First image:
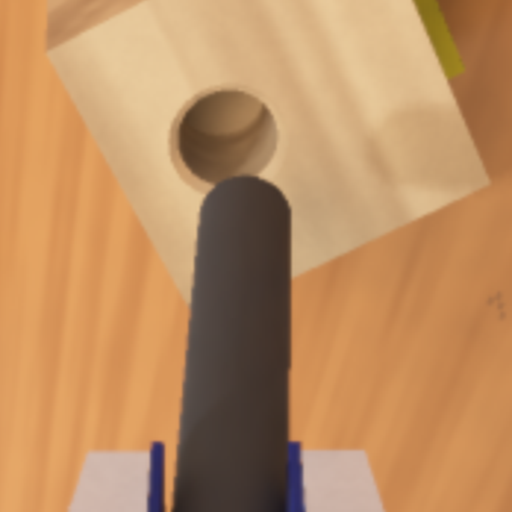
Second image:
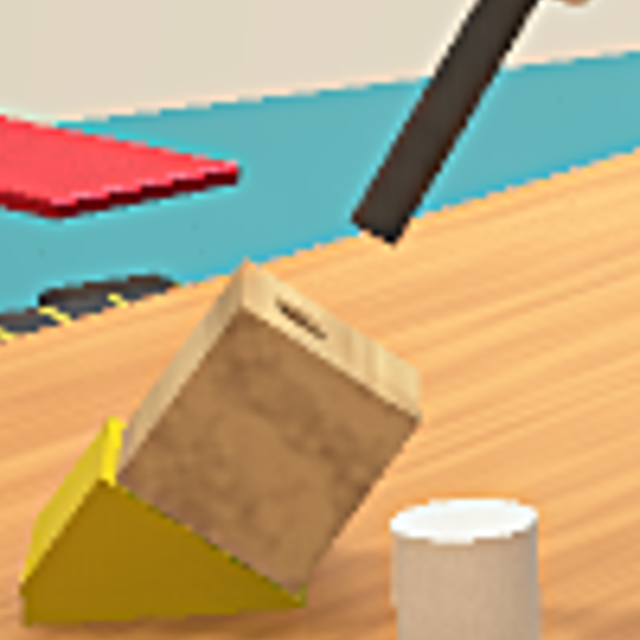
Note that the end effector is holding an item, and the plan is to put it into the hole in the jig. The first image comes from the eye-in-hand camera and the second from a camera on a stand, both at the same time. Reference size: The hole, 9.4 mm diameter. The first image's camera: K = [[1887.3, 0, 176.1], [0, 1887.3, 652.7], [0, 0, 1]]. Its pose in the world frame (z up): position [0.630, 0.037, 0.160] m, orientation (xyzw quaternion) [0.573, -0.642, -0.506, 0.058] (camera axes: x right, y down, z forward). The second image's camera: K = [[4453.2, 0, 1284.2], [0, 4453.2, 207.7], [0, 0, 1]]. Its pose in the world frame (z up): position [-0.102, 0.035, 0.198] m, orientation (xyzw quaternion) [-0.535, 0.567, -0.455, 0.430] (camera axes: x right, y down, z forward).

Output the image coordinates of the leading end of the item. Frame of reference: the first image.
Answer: [245, 218]
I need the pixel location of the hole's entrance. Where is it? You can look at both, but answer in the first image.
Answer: [228, 142]
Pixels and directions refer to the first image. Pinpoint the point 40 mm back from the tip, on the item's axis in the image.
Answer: [231, 480]
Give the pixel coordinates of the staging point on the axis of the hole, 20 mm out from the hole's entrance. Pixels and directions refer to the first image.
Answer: [244, 236]
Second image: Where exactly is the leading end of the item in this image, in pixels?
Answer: [373, 231]
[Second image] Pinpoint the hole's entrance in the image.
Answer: [305, 321]
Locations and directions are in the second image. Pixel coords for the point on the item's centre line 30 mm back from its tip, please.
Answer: [474, 57]
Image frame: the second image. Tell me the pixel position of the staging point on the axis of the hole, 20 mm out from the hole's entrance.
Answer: [384, 212]
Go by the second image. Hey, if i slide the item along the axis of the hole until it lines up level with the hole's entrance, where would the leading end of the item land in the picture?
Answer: [307, 322]
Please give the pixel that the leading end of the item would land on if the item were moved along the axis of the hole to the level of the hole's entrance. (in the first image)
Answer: [231, 141]
